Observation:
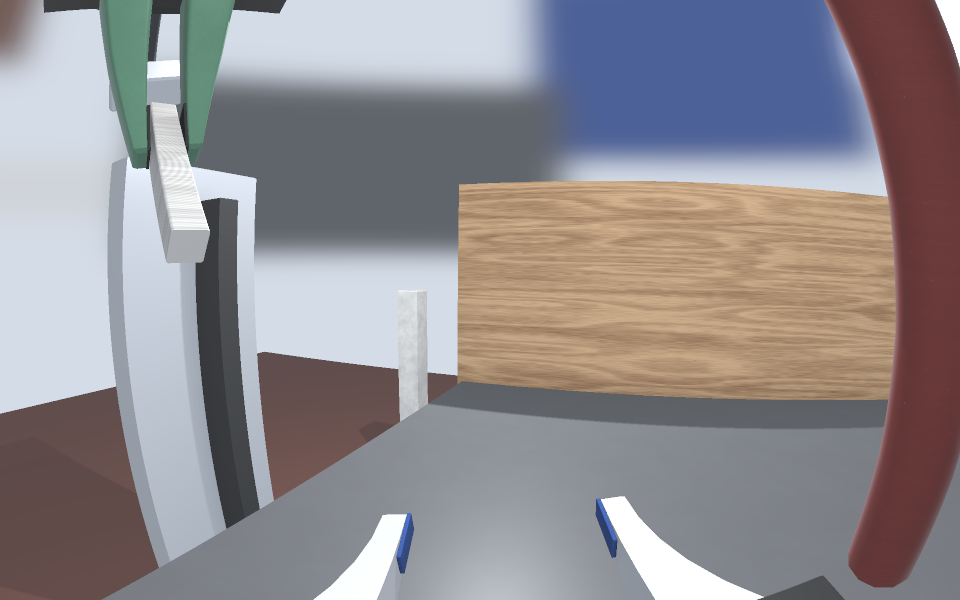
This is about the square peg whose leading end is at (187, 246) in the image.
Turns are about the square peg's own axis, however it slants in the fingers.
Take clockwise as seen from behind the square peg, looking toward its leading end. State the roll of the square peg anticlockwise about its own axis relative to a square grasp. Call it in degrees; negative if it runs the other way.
10
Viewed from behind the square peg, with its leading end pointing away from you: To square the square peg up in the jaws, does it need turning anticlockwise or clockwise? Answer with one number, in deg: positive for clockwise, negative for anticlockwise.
10
